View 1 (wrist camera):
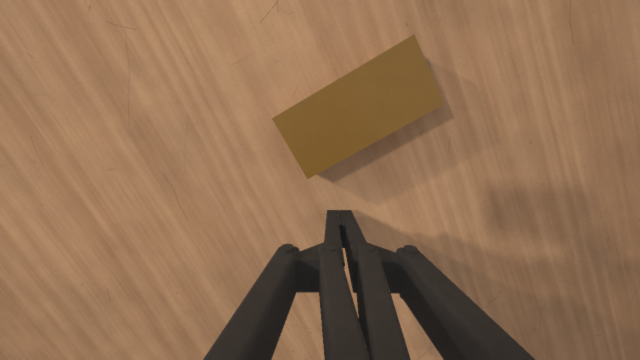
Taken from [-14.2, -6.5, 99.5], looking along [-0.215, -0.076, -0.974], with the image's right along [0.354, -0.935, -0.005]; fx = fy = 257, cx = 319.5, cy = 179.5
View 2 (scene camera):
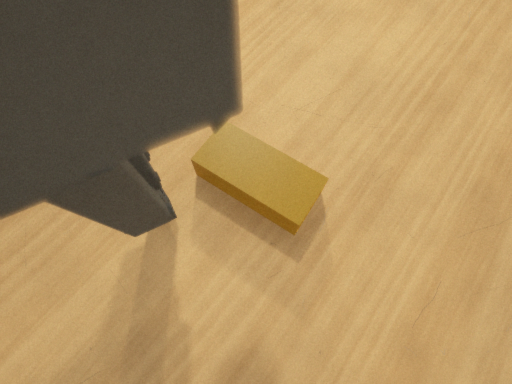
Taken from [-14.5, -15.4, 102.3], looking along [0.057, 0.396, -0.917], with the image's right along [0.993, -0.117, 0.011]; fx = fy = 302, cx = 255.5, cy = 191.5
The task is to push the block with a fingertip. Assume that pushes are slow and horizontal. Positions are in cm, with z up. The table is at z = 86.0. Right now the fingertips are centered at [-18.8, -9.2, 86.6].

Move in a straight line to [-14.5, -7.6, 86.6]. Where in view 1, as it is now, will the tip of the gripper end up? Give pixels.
[340, 134]

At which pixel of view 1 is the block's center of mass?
[354, 111]

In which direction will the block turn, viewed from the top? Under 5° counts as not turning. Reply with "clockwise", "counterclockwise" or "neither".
clockwise

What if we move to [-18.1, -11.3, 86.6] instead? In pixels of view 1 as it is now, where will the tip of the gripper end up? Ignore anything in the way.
[378, 221]
